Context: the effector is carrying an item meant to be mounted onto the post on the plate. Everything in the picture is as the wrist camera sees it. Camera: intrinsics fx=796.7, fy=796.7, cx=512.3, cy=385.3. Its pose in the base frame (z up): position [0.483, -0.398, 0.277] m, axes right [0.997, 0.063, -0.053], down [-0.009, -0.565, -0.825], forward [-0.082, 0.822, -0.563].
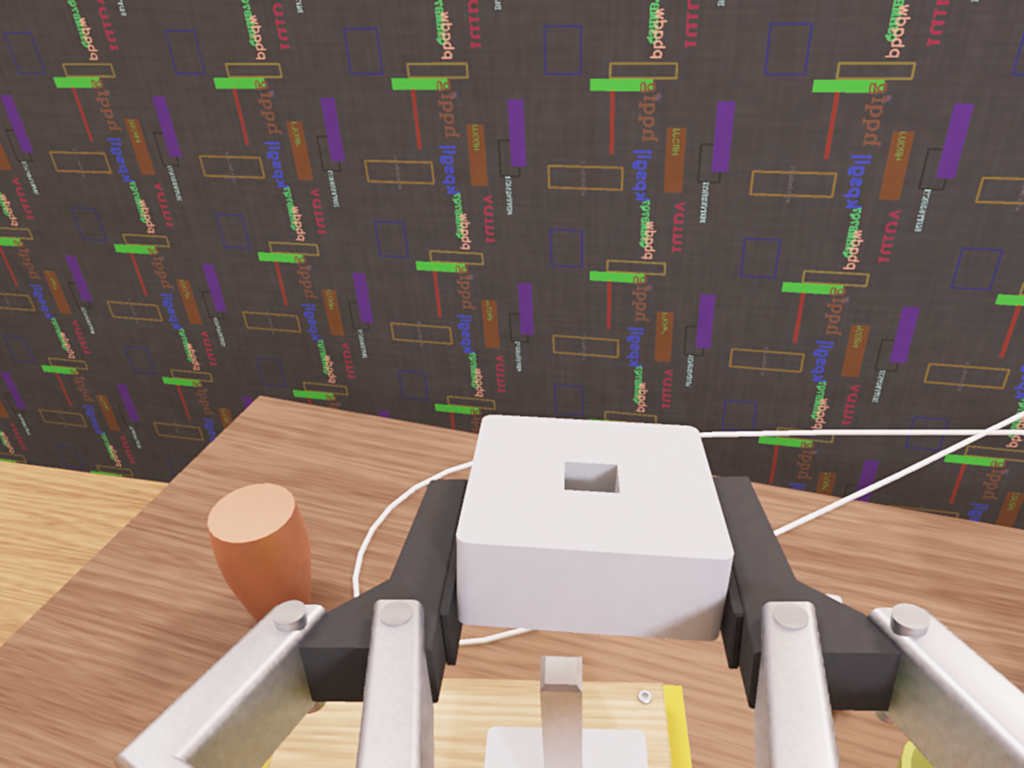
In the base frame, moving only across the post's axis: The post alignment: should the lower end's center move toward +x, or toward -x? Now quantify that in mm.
-x, 4.8 mm
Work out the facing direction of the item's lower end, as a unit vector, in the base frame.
[-0.07, -0.16, -0.98]
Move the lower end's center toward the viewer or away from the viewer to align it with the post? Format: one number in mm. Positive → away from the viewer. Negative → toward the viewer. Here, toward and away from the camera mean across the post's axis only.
1.2
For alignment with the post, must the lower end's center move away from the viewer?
yes
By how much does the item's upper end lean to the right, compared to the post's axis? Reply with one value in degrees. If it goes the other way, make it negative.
4
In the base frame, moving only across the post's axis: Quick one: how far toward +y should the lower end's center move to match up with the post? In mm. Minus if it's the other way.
1.1
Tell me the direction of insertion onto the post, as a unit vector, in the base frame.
[0.00, 0.00, -1.00]
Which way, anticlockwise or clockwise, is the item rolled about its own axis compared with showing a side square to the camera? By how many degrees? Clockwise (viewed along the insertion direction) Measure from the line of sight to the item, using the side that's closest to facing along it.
anticlockwise, 3°
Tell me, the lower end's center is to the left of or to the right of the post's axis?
right
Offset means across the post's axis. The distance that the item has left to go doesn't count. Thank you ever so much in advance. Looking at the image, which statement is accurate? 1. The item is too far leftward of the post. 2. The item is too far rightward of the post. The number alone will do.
2
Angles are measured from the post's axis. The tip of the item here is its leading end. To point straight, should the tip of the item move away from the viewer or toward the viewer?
away
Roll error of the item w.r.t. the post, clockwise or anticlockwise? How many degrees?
0°
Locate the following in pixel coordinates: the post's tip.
[561, 670]
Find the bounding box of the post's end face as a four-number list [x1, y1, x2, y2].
[544, 656, 576, 684]
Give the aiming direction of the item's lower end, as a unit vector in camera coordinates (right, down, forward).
[-0.03, 0.90, 0.43]
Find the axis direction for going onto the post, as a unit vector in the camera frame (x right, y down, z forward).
[0.05, 0.82, 0.56]
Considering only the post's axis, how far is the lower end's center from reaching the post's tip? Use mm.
33.5 mm
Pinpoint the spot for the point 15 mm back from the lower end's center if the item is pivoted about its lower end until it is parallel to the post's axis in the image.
[585, 486]
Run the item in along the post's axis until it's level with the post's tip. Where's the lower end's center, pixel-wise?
[585, 675]
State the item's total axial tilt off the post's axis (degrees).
10°
